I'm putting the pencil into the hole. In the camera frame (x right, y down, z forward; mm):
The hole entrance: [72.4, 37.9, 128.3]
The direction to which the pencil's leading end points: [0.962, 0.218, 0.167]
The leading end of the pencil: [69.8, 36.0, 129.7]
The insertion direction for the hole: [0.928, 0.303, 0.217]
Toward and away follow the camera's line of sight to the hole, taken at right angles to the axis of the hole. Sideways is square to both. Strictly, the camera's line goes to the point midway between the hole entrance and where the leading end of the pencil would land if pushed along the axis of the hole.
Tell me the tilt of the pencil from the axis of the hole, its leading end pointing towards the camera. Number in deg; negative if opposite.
3
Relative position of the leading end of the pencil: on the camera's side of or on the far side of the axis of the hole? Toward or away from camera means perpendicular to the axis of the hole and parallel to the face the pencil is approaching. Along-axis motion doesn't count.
far side
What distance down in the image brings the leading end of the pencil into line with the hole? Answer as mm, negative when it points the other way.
1.2
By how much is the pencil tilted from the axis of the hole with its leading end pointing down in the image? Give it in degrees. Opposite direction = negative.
-5
